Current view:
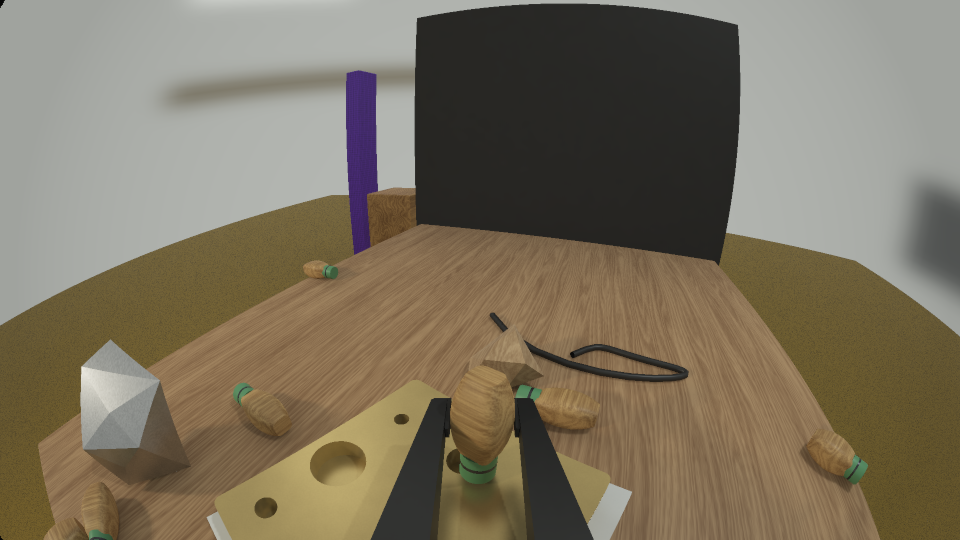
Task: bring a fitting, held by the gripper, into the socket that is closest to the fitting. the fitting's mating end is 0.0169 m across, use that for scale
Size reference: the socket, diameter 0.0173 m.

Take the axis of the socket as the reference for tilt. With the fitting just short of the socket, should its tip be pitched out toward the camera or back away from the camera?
Back away from the camera
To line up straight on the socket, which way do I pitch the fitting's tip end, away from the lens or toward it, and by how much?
Away from the lens, 6°
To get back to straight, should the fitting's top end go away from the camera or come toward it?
Toward
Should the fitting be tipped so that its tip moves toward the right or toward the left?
Its tip should move toward the right.
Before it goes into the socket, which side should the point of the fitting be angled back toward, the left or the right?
It should be angled back toward the right.
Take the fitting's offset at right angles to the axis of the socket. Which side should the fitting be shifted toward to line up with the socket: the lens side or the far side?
the far side
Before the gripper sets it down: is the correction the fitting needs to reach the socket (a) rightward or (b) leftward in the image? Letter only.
b
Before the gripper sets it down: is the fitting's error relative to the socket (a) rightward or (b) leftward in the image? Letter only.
a
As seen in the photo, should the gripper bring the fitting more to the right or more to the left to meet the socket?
It should bring it more to the left.
